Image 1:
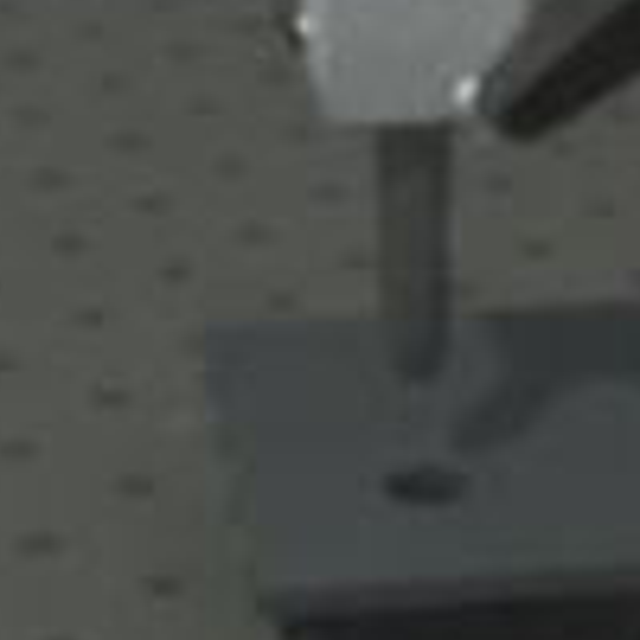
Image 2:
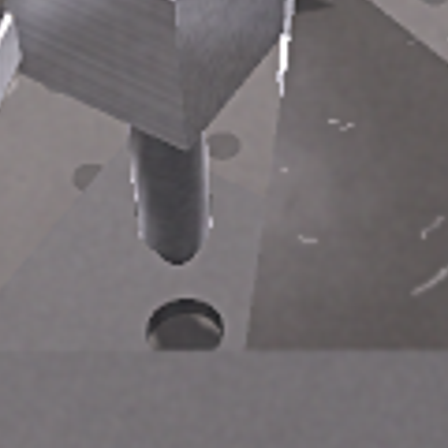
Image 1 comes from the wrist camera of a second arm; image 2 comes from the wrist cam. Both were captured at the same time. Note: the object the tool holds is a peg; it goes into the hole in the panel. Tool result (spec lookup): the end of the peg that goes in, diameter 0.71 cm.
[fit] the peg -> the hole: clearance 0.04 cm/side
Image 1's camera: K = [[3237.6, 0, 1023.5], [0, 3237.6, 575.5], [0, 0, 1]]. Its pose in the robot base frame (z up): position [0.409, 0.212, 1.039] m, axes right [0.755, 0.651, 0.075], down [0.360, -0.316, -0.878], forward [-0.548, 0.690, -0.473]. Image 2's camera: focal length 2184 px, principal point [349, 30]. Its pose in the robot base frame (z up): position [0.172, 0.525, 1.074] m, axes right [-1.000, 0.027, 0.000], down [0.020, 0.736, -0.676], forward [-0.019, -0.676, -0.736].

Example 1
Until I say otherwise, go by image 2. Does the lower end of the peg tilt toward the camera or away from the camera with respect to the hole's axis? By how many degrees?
0 degrees
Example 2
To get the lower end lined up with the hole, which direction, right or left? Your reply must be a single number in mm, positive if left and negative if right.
0.1
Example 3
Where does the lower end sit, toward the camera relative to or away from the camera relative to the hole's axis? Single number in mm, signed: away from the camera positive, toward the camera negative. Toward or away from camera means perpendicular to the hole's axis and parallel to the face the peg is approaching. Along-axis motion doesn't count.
0.8
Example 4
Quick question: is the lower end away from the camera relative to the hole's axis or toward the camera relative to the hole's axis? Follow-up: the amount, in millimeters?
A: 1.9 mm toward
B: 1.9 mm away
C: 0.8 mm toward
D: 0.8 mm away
D
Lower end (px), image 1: [417, 376]
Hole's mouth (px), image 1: [425, 485]
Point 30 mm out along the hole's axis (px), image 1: [421, 202]
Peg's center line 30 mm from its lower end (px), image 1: [413, 82]
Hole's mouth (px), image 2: [184, 330]
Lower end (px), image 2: [178, 251]
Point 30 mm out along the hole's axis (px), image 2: [166, 141]
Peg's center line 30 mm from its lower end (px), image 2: [158, 44]
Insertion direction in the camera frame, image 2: [0.00, 0.68, 0.74]
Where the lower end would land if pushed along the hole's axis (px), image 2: [184, 323]
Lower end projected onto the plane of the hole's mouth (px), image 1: [419, 488]
